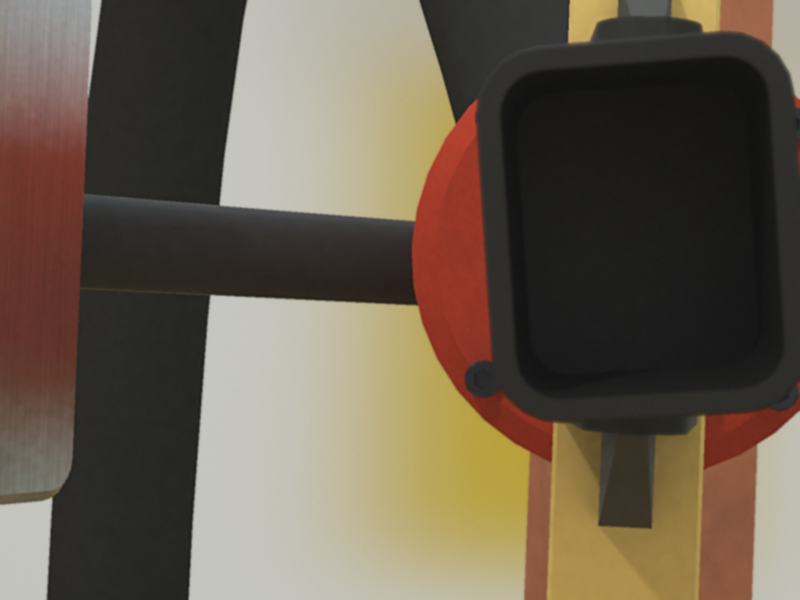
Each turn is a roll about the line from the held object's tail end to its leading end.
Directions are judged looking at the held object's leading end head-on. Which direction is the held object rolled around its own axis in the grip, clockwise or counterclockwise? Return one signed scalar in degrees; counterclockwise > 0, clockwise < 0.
6
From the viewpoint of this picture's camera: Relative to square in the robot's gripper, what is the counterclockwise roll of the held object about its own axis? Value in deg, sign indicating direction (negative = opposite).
6
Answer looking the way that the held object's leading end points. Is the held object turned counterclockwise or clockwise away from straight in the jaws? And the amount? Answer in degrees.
6° clockwise
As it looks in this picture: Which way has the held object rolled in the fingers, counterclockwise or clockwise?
Counterclockwise
